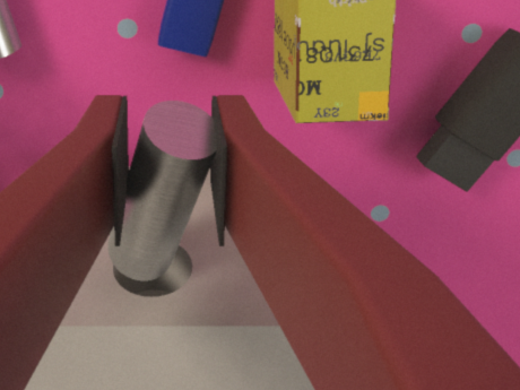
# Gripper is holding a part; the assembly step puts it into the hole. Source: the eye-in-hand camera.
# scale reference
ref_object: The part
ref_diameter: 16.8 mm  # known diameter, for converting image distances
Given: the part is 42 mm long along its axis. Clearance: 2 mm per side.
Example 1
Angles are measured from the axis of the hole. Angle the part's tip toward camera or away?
toward
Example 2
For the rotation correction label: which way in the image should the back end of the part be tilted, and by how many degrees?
Left, 13°
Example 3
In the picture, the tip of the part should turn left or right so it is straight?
right
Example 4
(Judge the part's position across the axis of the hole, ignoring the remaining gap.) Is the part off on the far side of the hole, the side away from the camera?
No
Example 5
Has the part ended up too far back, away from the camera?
No
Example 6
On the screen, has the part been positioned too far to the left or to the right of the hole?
It has been positioned too far to the left.
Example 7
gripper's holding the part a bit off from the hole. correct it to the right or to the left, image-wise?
to the right
